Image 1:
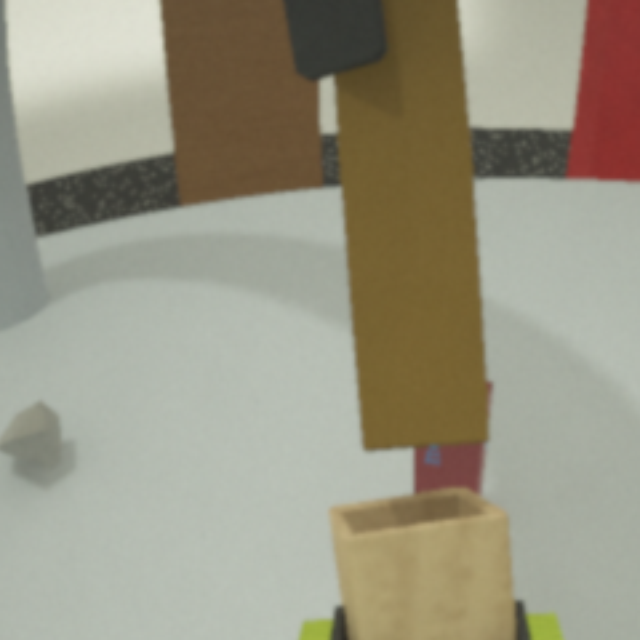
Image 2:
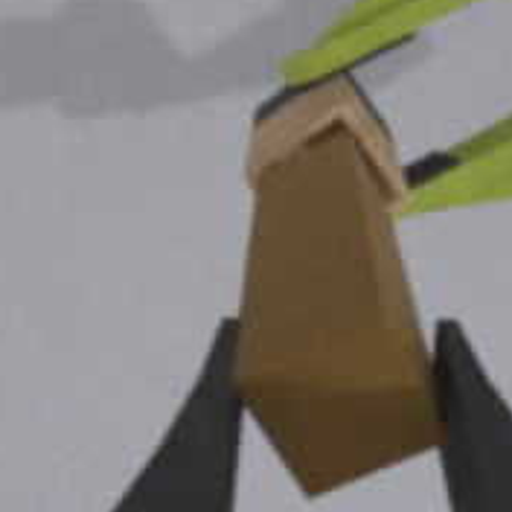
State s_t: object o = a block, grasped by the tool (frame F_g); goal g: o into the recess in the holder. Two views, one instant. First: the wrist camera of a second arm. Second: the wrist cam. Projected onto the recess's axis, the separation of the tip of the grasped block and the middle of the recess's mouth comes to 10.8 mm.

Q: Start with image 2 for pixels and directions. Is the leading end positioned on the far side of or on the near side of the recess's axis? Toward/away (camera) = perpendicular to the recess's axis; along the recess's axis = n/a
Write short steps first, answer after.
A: Image 2: leading end at (324, 195), recess at (327, 188)
Image 1: leading end at (422, 439), recess at (411, 508)
Let g be the gap along the axis, d the offset away from image 2's camera, and s the offset to the right in image 2
s ≈ -0.6 mm
In image 2 it looks 1.3 mm out along the axis: 0.36 g + 0.93 d = 1.3
In image 1 it looks 10.5 mm out along the axis: 0.98 g + 0.07 d - 0.2 s = 10.5
Solving: g = 10.8 mm, d = -2.8 mm
So: Near side
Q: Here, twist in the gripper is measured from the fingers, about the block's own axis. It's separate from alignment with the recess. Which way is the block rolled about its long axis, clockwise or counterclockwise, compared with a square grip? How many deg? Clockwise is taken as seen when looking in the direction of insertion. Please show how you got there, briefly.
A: Across its leading end, its midline runs from (283, 216) to (366, 174)
Square in the fingers, that would run from (278, 195) to (371, 195)
So it's rolled about 28° counterclockwise
So: Counterclockwise, 28°
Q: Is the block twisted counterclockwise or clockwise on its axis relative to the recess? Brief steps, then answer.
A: Across its leading end, its midline runs from (283, 216) to (366, 174)
Matched to the recess, that would run from (287, 221) to (363, 168)
So it's rolled about 9° clockwise
So: Clockwise
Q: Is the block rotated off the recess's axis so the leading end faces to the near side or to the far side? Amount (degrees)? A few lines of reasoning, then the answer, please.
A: Leading end at (324, 195)
50 mm back along its center line: (336, 324)
If it were straight, that would be at (334, 336)
The difference has a component of 12.0 px to the near side
At about 6.62 px/mm, that's 12.0 / 6.62 = 1.8 mm
Its tail end leans asin(1.8 / 50) = 2° that way, so its leading end points to the far side
So: Far side, 2°
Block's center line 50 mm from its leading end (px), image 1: (399, 120)
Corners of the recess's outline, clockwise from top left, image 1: (340, 506), (456, 489), (493, 512), (356, 532)
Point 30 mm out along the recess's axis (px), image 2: (332, 253)
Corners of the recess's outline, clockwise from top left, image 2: (254, 177), (340, 116), (399, 198), (315, 253)
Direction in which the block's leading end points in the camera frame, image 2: [-0.01, -0.46, 0.89]
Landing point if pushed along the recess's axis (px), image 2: (323, 175)
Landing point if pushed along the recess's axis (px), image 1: (429, 507)
